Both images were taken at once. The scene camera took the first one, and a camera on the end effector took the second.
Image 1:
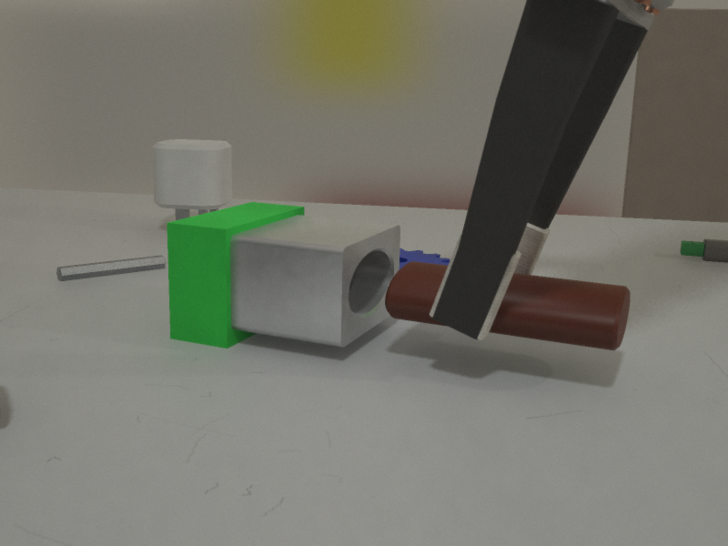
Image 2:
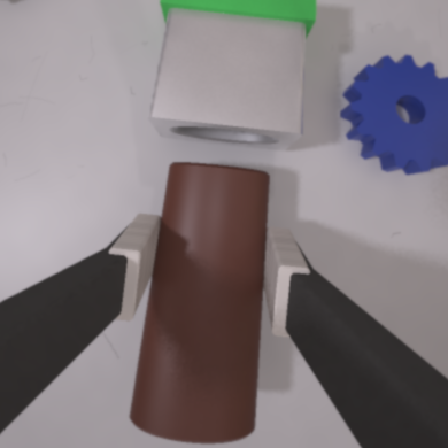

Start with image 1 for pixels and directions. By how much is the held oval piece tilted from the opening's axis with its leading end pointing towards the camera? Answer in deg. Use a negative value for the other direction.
0.2

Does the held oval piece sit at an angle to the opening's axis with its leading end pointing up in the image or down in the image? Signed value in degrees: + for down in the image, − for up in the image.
-0.1

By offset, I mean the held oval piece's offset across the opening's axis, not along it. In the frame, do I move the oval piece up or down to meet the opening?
up

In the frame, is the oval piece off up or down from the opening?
down

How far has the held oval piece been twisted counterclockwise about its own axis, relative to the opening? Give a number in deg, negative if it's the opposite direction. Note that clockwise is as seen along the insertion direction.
0.0
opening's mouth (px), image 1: (372, 282)
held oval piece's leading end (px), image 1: (403, 289)
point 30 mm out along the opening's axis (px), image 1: (450, 292)
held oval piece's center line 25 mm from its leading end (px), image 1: (469, 297)
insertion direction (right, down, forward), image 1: [-0.92, -0.11, 0.38]
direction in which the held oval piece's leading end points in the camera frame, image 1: [-0.92, -0.12, 0.38]
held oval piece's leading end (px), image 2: (220, 167)
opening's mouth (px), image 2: (224, 135)
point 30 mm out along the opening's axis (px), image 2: (215, 217)
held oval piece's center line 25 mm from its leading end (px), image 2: (212, 238)
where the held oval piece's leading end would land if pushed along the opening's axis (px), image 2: (223, 136)
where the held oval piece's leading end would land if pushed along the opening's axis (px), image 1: (372, 285)

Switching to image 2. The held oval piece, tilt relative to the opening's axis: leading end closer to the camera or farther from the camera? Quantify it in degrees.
0.1 degrees closer
